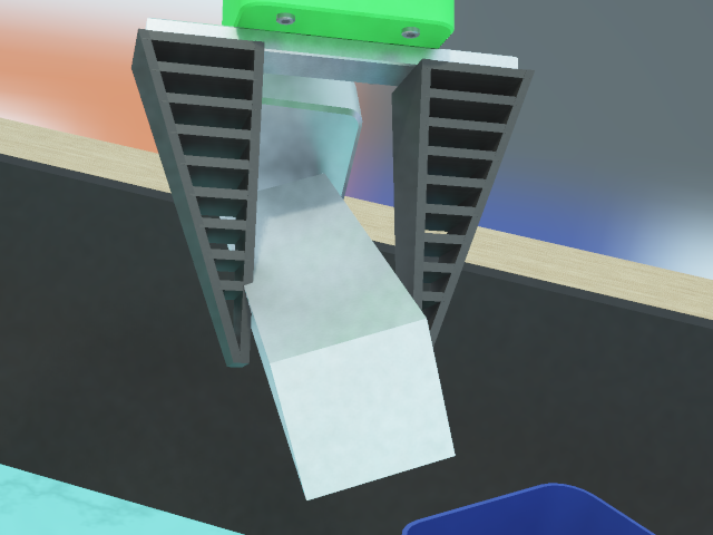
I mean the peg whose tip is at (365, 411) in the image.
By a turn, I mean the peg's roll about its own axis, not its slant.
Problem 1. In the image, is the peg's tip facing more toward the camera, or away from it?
toward
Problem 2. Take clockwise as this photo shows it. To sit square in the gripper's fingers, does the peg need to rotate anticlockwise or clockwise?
clockwise
